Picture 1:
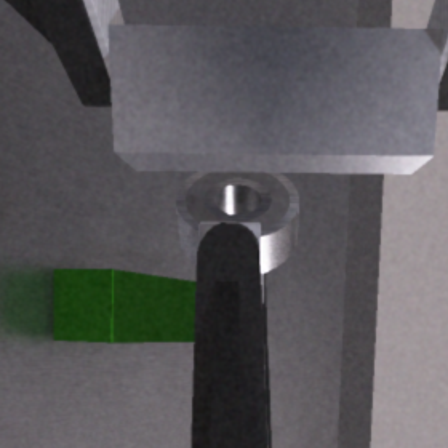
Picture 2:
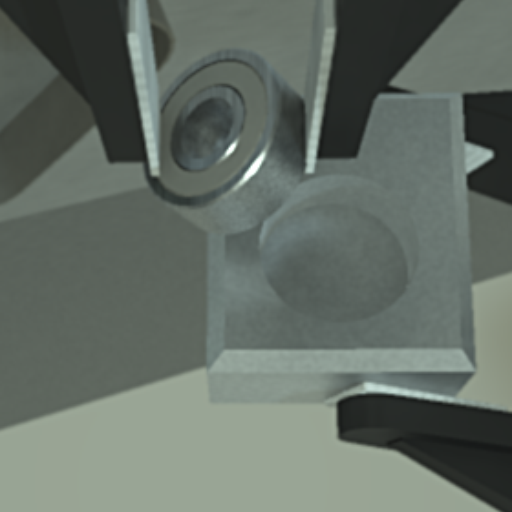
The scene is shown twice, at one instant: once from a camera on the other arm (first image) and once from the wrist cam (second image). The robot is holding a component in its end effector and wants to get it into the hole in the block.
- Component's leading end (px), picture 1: (237, 199)
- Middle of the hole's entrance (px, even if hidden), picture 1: (299, 167)
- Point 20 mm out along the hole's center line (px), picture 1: (295, 308)
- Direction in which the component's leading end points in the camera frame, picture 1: [0.02, -0.61, -0.79]
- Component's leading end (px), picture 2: (242, 158)
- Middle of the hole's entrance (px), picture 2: (339, 247)
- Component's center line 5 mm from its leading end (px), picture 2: (219, 138)
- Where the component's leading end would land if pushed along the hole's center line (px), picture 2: (242, 181)
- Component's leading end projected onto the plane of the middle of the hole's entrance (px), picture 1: (237, 163)

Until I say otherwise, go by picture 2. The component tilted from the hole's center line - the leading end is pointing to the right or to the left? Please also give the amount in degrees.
Right, 33 degrees

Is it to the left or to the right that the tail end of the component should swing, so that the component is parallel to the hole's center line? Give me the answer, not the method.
Right

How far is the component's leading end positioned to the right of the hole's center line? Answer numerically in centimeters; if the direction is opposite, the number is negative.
-1.30

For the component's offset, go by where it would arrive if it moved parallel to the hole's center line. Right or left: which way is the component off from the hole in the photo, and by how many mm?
Left, 13.0 mm

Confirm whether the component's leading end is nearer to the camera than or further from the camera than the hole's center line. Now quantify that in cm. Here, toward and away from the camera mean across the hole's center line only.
Further, 0.75 cm

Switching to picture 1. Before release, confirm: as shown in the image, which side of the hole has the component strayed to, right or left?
Left

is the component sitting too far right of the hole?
no
